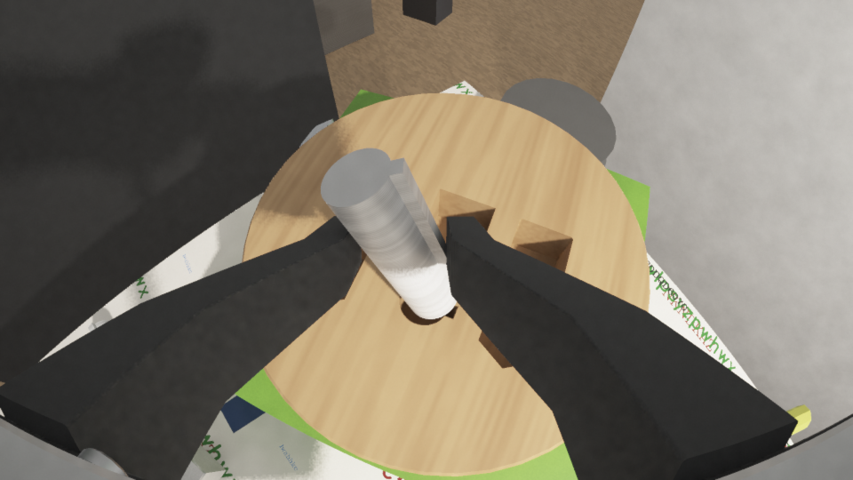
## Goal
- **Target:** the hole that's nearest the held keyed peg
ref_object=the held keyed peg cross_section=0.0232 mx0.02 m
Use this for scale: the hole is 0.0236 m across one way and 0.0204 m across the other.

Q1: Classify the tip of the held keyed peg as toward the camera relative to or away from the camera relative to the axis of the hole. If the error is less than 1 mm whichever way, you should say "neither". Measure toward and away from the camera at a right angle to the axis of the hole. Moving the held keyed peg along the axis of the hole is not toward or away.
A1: neither
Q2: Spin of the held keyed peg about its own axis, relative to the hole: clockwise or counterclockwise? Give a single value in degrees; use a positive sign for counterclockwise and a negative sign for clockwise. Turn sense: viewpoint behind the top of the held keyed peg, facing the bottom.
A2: 22
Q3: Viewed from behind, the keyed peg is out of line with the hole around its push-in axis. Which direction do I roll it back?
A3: Clockwise
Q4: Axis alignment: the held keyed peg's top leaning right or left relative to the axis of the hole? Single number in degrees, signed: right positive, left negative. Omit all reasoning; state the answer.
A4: -18
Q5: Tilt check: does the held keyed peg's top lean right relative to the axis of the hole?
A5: no
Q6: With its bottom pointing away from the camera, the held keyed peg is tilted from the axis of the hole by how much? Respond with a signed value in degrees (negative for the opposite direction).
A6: -8
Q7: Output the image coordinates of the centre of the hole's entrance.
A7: (424, 300)
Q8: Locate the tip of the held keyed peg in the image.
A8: (433, 295)
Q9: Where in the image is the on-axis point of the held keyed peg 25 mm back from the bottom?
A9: (412, 263)
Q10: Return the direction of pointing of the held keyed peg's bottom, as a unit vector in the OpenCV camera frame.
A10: [0.30, 0.54, 0.78]
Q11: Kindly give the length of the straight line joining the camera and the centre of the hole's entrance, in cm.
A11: 16.1 cm
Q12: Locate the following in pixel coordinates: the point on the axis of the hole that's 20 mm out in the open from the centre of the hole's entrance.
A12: (424, 283)
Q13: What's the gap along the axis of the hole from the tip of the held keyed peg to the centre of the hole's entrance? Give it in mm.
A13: 6.2 mm
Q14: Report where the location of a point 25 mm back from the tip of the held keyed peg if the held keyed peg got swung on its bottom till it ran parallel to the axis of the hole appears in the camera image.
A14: (435, 271)
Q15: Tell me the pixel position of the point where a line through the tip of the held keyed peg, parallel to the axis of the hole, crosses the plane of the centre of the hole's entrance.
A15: (433, 300)
